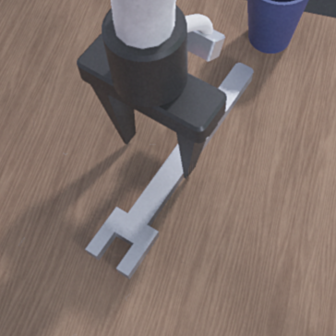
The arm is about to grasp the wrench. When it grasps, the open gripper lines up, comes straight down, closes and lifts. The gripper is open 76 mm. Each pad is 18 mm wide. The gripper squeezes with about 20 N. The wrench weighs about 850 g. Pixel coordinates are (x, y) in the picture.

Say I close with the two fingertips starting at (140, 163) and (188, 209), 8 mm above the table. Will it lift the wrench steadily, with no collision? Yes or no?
No
